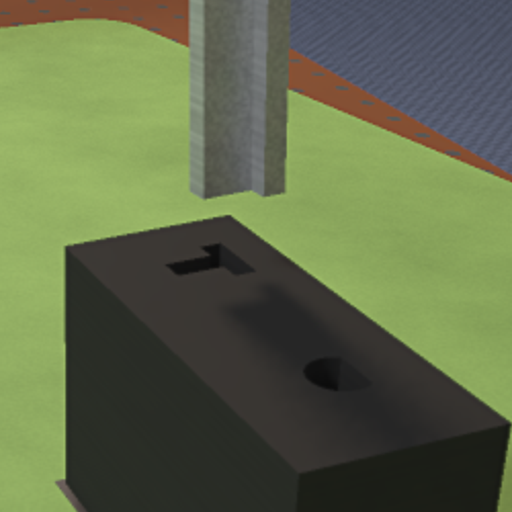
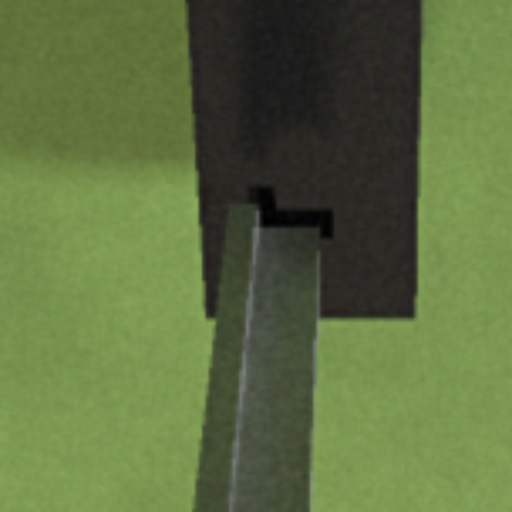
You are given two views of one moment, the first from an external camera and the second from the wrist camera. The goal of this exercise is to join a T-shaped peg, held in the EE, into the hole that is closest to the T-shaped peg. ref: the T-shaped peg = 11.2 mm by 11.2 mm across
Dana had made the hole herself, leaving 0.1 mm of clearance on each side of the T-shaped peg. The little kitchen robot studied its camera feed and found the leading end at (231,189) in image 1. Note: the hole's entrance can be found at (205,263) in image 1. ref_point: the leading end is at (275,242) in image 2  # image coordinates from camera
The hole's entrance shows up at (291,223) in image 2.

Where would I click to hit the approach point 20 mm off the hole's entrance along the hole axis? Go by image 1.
(210,140)

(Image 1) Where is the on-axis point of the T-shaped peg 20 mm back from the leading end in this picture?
(232,54)

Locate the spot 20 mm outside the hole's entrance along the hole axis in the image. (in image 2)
(285,297)

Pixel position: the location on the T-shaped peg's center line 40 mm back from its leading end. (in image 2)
(261,438)

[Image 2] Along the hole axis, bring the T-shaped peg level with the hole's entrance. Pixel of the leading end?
(280,194)

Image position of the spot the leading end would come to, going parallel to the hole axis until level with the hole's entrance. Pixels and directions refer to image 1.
(226,273)

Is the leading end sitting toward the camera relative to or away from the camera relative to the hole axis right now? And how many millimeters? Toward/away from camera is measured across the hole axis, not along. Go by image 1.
toward, 3.2 mm

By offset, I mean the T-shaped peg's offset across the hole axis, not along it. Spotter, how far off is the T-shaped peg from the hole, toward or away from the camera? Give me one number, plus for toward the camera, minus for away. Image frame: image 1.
+3.2 mm

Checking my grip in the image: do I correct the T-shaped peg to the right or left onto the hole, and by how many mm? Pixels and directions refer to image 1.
Left, 3.3 mm

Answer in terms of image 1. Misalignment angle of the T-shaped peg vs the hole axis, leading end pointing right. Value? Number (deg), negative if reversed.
2.2

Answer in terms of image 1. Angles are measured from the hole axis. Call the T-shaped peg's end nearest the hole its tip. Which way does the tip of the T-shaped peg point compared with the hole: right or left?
Right
